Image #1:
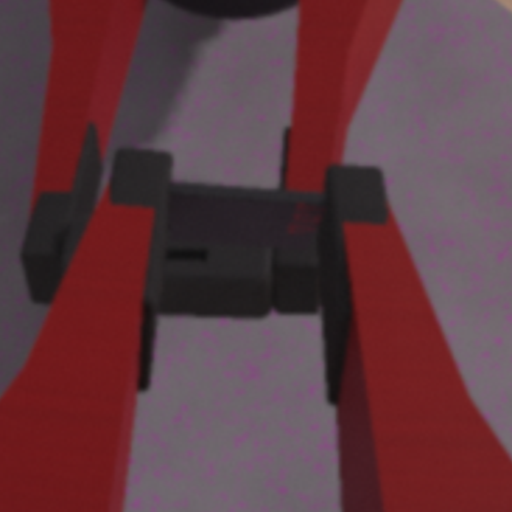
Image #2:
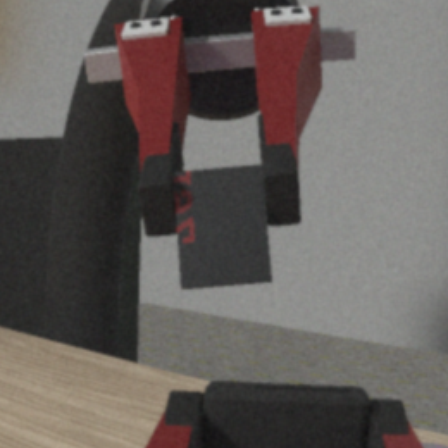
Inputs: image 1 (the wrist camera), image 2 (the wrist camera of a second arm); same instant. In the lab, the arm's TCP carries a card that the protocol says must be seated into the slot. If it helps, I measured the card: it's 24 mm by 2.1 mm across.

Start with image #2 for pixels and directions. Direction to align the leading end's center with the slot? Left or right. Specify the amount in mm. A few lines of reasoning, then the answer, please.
Leading end at (226, 285), slot at (302, 388)
Gap along the axis ≈ 24.2 mm
Pushed straight in, it lands at (223, 375)
Its miss has a component of 79.5 px left
Scale that way ≈ 3.84 px/mm
Offset = 79.5 / 3.84 = 20.7 mm
Answer: right, 20.7 mm
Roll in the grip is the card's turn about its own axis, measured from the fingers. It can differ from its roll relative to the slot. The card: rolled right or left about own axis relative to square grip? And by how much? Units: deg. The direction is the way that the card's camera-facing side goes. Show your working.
Across its leading end, its midline runs from (181, 289) to (272, 281)
Square in the fingers, that would run from (181, 289) to (272, 281)
So it's rolled about 0°
Answer: 0 degrees
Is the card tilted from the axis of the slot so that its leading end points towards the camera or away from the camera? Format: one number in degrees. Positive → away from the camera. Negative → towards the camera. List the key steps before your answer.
If it were straight, the card would be seen about 82° from end-on
It's seen about 99° from end-on
Its tail end leans 99 - 82 = 17° away from the camera, so its leading end points towards the camera
Answer: -17
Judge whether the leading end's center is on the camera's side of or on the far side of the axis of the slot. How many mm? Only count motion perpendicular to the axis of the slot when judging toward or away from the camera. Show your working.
Image #2: leading end at (226, 285), slot at (302, 388)
Image #1: leading end at (238, 239), slot at (146, 253)
Let g be the gap along the axis, d the offset away from image #2's camera, and s the offset to the right in image #2
s ≈ -20.7 mm
In image #2 it looks 25.7 mm out along the axis: 0.96 g + 0.26 d + 0.01 s = 25.7
In image #1 it looks -1.8 mm out along the axis: 0.5 g - 0.82 d + 0.28 s = -1.8
Solving: g = 24.3 mm, d = 9.9 mm
Answer: far side, 9.9 mm
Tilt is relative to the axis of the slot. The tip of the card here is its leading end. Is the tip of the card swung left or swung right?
It's swung right.
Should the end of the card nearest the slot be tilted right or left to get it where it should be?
left
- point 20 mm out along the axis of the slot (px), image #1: (132, 199)
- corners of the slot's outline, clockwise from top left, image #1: (86, 244), (208, 249), (207, 261), (84, 256)
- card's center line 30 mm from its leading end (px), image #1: (248, 196)
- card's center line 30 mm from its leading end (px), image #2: (218, 175)
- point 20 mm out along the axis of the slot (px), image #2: (306, 311)
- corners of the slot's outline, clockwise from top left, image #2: (254, 385), (349, 389), (350, 392), (254, 388)
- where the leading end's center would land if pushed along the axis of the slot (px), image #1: (247, 302)
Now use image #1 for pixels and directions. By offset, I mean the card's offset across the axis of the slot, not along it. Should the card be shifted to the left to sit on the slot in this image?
Yes
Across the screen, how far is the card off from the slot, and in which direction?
17.4 mm to the right
